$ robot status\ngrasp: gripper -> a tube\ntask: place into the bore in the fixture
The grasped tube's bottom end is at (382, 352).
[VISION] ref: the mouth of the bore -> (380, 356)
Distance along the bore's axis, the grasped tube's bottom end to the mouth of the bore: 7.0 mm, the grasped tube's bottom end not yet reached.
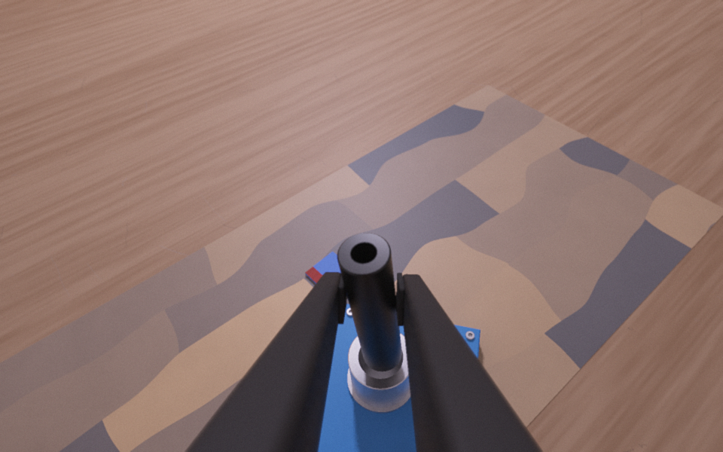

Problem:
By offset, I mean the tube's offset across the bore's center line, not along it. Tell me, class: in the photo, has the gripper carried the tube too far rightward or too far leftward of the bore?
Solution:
It has carried it too far rightward.
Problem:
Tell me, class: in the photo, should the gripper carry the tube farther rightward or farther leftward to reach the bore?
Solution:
It should carry it farther leftward.
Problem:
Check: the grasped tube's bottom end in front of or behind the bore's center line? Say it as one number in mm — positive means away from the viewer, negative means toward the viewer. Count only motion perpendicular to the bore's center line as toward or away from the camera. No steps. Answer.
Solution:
-1.2
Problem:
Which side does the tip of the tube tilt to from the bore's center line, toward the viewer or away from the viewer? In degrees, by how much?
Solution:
toward, 1 deg
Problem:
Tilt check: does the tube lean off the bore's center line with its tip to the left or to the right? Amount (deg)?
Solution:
right, 4 deg
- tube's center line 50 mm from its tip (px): (371, 294)
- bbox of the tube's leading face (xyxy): [363, 334, 402, 371]
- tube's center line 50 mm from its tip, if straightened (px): (380, 295)
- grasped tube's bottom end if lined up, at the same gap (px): (380, 350)
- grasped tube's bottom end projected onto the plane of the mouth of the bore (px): (382, 358)
